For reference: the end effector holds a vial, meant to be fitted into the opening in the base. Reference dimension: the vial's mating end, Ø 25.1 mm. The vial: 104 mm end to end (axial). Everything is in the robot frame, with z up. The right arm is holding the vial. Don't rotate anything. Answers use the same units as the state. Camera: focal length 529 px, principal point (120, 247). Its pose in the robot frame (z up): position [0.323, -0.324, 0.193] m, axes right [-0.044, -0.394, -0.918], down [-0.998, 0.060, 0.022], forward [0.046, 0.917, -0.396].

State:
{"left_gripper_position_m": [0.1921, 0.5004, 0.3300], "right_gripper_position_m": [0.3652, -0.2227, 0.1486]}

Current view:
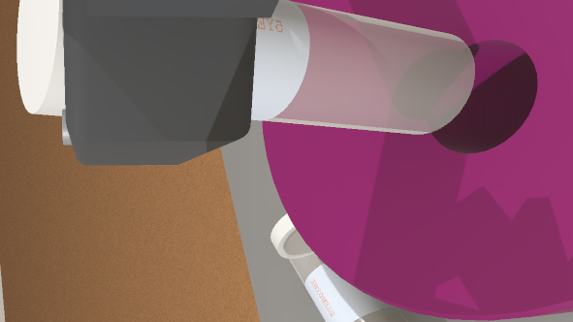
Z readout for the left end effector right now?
0.3300 m
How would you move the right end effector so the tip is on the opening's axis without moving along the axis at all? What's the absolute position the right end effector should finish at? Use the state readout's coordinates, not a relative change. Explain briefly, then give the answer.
Now at [0.3652, -0.2227, 0.1486]
Move by [-0.0064, -0.0100, 0.0000]
x: 0.3652 - 0.0064 = 0.3588
y: -0.2227 - 0.0100 = -0.2327
z: 0.1486 + 0.0000 = 0.1486
Final answer: [0.3588, -0.2327, 0.1486]
